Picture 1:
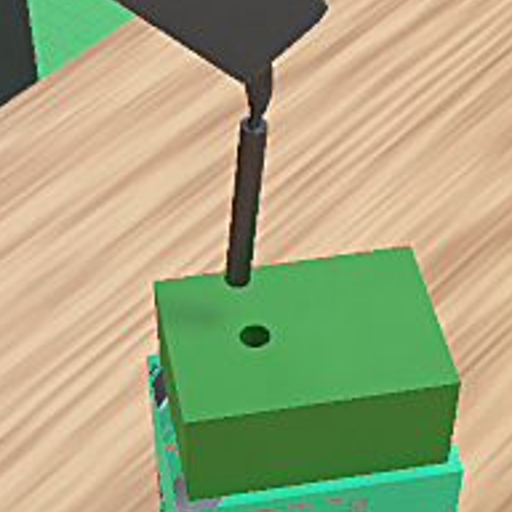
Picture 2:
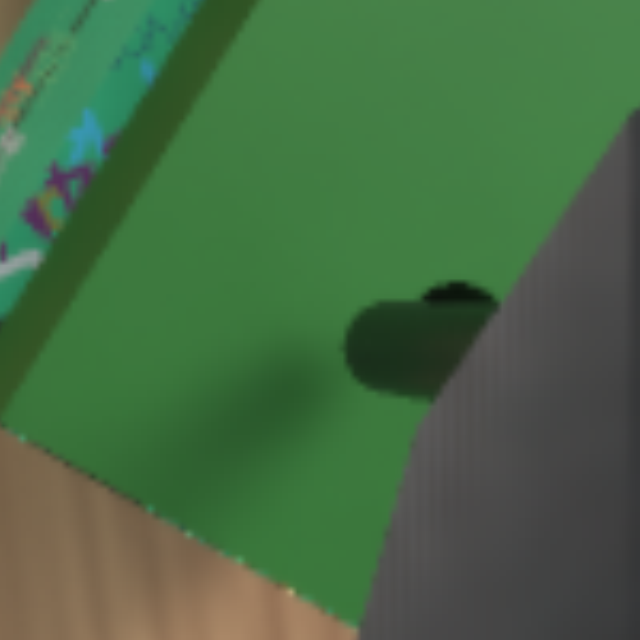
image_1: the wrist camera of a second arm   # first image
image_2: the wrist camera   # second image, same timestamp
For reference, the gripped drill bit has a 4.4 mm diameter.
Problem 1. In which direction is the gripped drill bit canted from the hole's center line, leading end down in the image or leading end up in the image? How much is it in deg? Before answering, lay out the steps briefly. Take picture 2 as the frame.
Leading end at (387,347)
10 mm back along its center line: (436,352)
If it were straight, that would be at (428,376)
The difference has a component of 23.3 px up in the image
At about 22.51 px/mm, that's 23.3 / 22.51 = 1.0 mm
Its tail end leans asin(1.0 / 10) = 6° that way, so its leading end points down in the image
So: 6° down
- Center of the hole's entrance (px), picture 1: (254,336)
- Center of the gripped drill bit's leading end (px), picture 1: (237,281)
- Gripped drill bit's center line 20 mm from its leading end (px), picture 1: (248,182)
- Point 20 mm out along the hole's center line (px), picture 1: (254,246)
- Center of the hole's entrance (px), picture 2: (456,336)
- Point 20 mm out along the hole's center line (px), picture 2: (548,392)
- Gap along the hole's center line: 8.7 mm
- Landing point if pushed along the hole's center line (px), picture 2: (355,325)
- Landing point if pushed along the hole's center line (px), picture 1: (237,319)
